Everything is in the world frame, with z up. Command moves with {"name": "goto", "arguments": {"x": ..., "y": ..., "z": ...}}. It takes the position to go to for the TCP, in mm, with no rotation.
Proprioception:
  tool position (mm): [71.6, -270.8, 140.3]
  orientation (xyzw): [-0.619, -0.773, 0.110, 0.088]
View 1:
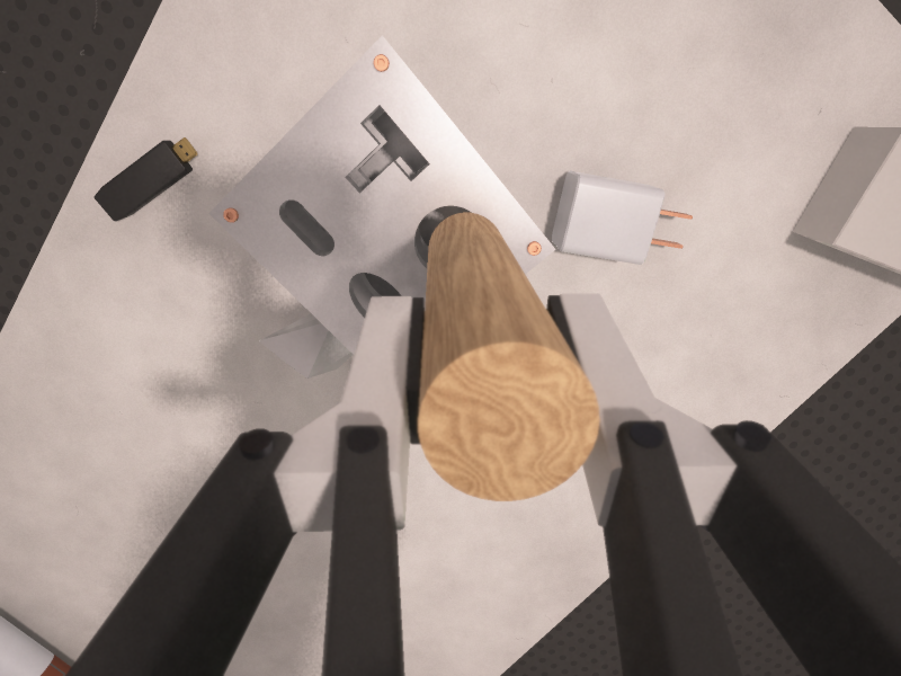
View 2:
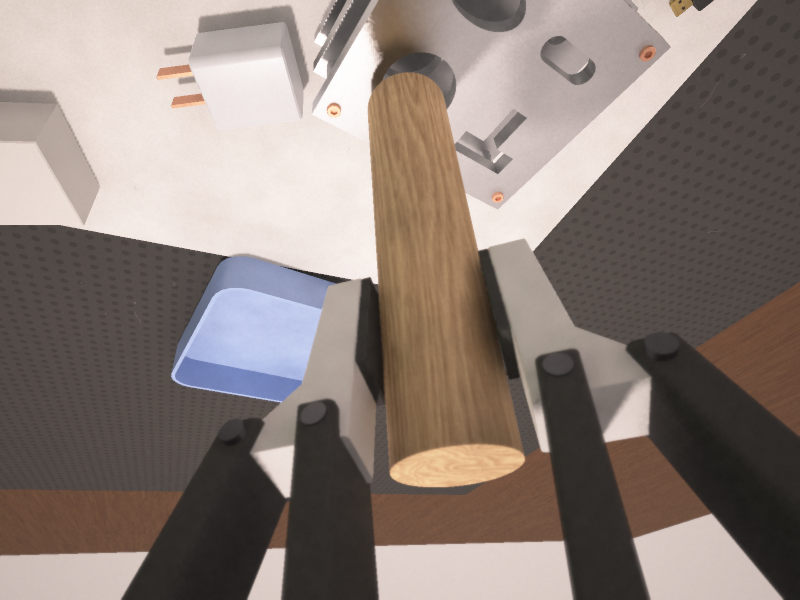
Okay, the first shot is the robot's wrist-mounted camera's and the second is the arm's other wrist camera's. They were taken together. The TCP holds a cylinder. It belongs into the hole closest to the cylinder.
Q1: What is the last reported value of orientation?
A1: [-0.619, -0.773, 0.110, 0.088]
